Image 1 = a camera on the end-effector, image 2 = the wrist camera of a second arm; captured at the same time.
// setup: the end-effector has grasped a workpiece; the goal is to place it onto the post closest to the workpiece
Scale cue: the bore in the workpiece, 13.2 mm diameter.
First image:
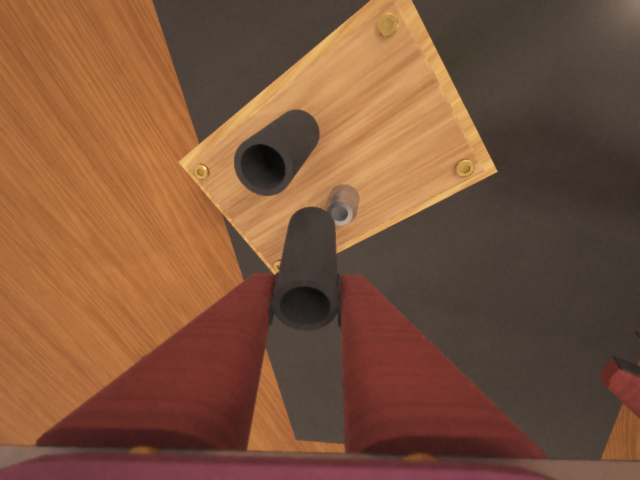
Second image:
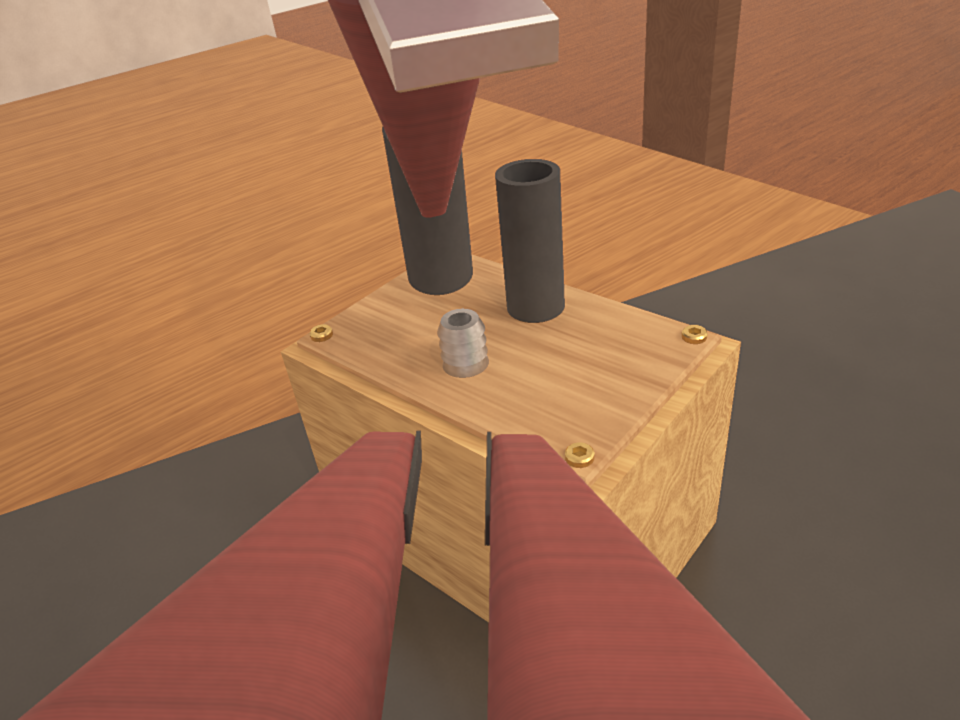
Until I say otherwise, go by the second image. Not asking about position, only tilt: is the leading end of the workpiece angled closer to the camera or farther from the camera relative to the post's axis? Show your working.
Leading end at (440, 274)
10 mm back along its center line: (436, 243)
If it were straight, that would be at (435, 240)
The difference has a component of 2.9 px closer to the camera
At about 1.84 px/mm, that's 2.9 / 1.84 = 1.6 mm
Its tail end leans asin(1.6 / 10) = 9° that way, so its leading end points farther from the camera
Final answer: farther

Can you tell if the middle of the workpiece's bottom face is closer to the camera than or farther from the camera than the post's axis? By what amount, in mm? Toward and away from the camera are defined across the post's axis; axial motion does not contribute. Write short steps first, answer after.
The second image: leading end at (440, 274), post at (459, 319)
The first image: leading end at (312, 227), post at (339, 213)
Let g be the gap along the axis, d the offset away from the second image's camera, and s the offset to the right in the second image
s ≈ -3.3 mm
In the second image it looks 12.3 mm out along the axis: 0.83 g + 0.55 d + 0.01 s = 12.3
In the first image it looks -8.2 mm across the axis (right is positive): -1.0 d - 0.09 s = -8.2
Solving: g = 9.2 mm, d = 8.5 mm
Final answer: 8.5 mm farther

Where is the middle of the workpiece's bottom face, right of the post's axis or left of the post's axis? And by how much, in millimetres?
3.3 mm left
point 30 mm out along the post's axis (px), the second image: (445, 214)
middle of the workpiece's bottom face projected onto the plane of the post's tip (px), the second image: (444, 303)
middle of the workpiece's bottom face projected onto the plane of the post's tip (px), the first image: (316, 216)

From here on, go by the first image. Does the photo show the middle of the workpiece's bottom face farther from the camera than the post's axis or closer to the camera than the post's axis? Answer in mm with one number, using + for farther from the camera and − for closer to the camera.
4.6

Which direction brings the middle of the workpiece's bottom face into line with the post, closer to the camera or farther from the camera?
closer

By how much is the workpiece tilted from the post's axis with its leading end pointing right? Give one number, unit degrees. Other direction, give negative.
-9

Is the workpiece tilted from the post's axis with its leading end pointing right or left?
left
